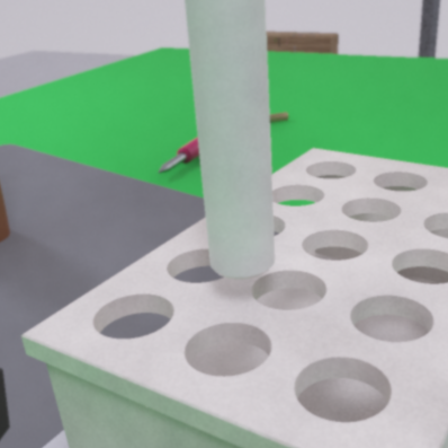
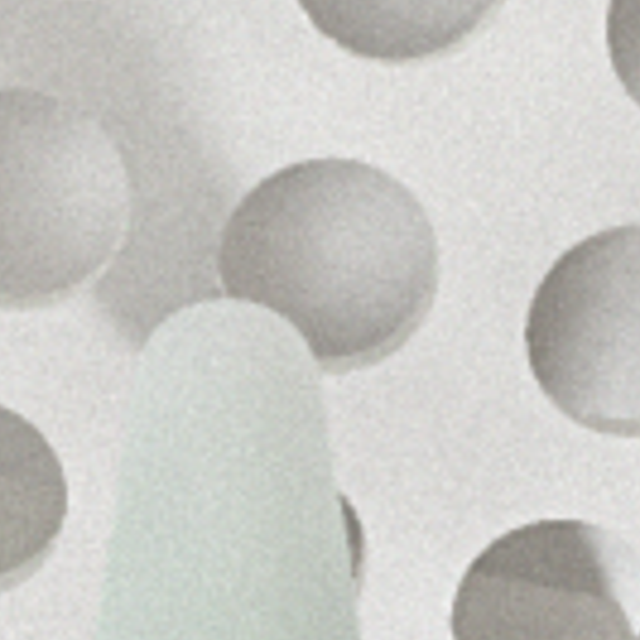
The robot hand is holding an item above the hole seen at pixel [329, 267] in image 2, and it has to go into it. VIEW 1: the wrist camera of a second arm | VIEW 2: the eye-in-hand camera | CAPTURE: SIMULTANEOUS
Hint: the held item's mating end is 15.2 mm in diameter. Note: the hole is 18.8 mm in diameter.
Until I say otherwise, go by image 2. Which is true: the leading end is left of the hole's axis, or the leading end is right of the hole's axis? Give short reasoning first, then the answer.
Leading end at [226, 387], hole at [329, 267]
Gap along the axis ≈ 10.0 mm
Pushed straight in, it lands at [226, 355]
Its miss has a component of 102.5 px left
Scale that way ≈ 11.77 px/mm
Offset = 102.5 / 11.77 = 8.7 mm
Answer: left
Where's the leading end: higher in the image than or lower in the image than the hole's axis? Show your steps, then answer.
Leading end at [226, 387], hole at [329, 267]
Gap along the axis ≈ 10.0 mm
Pushed straight in, it lands at [226, 355]
Its miss has a component of 87.4 px down in the image
Scale that way ≈ 11.44 px/mm
Offset = 87.4 / 11.44 = 7.6 mm
Answer: lower
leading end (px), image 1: [242, 264]
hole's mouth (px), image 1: [288, 289]
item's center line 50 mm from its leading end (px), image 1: [227, 40]
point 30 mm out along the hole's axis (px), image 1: [285, 175]
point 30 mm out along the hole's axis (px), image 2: [349, 360]
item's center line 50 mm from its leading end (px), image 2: [228, 620]
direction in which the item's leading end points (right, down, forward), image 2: [-0.01, -0.27, 0.96]
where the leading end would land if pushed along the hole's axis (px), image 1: [245, 300]
